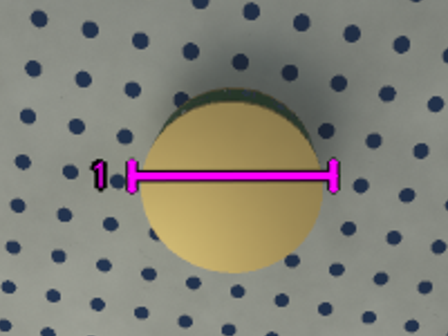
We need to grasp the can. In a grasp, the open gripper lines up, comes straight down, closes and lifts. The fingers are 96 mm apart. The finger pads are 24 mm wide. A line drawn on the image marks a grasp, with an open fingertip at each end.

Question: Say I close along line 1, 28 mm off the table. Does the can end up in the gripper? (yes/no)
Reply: yes
